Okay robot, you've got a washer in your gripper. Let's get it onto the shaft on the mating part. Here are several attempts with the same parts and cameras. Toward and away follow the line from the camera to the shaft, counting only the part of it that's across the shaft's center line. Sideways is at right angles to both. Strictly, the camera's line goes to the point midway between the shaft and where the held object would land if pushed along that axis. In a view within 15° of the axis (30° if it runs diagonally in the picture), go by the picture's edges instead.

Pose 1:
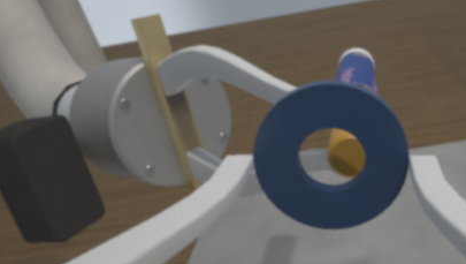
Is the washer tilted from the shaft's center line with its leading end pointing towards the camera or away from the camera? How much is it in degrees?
0.0 degrees
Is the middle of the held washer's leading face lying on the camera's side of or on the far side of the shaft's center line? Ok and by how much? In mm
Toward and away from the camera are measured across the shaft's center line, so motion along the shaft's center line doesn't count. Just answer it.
4.6 mm to the camera's side
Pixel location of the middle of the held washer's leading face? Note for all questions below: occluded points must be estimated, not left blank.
(332, 154)

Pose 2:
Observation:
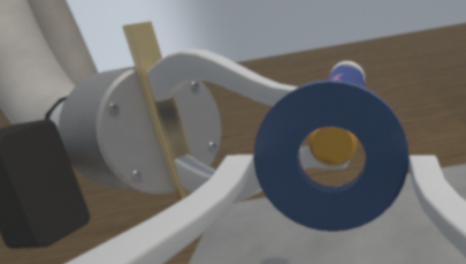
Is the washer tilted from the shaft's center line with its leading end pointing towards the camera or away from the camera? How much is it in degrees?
0.1 degrees away
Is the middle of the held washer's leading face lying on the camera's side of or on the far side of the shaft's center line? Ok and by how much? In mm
0.2 mm to the camera's side
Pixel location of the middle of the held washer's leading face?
(332, 155)

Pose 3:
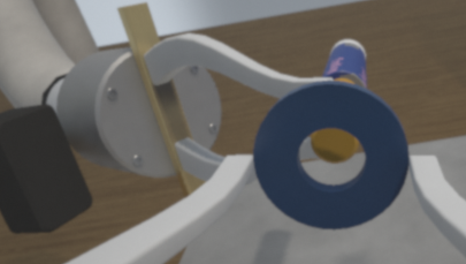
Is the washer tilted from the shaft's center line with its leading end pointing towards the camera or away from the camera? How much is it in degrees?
0.0 degrees
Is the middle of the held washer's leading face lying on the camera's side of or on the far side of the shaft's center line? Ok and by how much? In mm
0.0 mm
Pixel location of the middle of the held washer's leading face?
(332, 154)

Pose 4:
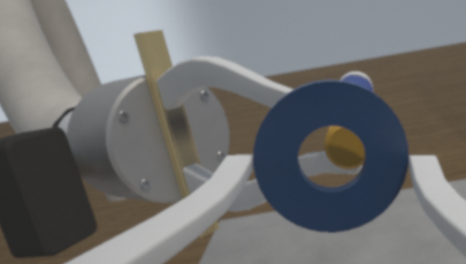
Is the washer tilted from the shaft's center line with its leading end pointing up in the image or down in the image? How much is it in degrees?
0.7 degrees down
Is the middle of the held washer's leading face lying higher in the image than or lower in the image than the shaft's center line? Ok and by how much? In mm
0.2 mm lower
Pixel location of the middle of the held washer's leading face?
(331, 155)

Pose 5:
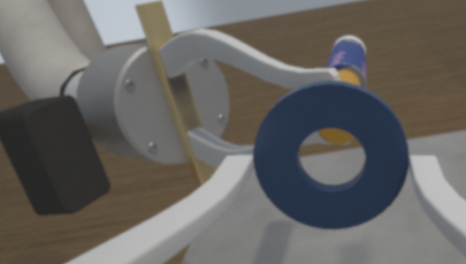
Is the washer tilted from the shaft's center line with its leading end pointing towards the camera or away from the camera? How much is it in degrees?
0.0 degrees
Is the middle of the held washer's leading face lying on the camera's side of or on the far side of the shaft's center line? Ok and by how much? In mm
0.2 mm to the camera's side
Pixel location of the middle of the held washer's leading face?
(332, 154)

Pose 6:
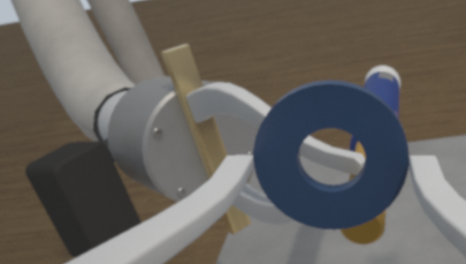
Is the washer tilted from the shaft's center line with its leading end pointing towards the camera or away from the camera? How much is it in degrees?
6.2 degrees away
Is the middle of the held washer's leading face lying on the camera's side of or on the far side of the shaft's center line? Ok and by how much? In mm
28.2 mm to the camera's side
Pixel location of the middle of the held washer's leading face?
(332, 154)

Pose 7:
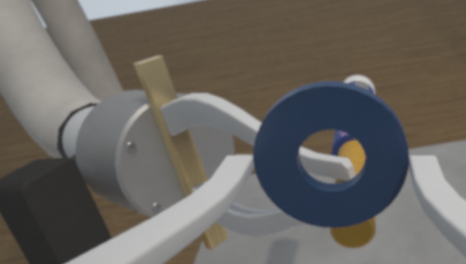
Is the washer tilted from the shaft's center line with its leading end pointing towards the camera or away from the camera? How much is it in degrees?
0.0 degrees
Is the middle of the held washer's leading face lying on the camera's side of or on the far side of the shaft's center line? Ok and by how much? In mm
30.6 mm to the camera's side
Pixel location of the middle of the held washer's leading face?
(332, 154)

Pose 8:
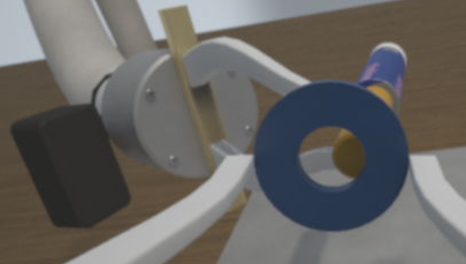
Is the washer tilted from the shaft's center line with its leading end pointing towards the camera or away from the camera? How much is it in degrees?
7.4 degrees away
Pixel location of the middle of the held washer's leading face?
(332, 155)
